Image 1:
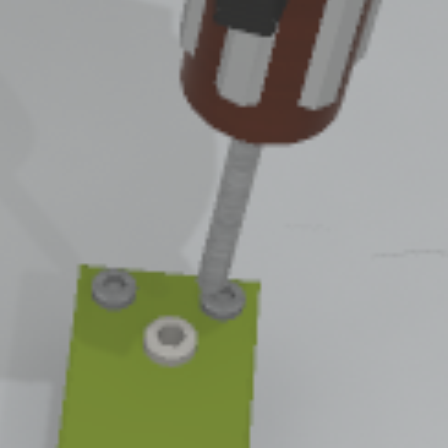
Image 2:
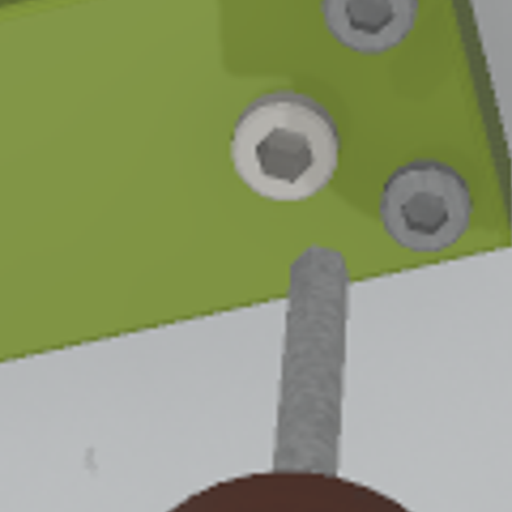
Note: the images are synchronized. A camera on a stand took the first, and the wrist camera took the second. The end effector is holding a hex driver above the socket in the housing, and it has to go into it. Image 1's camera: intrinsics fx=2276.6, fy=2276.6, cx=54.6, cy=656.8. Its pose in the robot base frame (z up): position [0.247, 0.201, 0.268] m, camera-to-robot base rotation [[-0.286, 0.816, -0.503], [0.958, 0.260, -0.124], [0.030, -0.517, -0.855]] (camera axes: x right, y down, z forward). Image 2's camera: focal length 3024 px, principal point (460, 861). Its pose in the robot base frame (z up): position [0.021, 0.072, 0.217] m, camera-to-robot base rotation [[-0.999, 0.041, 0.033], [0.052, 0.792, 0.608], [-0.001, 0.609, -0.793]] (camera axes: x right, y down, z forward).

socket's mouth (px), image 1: (171, 335)
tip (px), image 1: (210, 284)
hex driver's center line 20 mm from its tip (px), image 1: (234, 190)
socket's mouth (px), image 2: (284, 155)
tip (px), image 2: (320, 268)
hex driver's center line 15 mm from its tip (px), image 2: (311, 384)
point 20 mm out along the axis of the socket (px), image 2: (270, 280)
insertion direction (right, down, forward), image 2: [0.00, -0.61, 0.79]
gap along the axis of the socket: 10 mm
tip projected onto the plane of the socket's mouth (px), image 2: (325, 208)
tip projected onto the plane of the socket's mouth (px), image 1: (204, 329)

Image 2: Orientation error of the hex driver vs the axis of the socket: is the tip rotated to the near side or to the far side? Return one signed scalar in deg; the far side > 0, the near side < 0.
-4.4

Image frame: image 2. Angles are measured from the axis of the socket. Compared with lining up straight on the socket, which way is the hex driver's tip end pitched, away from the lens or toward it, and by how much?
Toward the lens, 4.4°

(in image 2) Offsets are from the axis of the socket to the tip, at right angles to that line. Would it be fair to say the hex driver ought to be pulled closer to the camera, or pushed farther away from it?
pulled

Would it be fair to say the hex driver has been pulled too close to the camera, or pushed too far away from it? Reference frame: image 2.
pushed

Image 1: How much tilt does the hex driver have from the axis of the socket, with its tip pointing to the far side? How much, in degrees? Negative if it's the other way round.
1.2
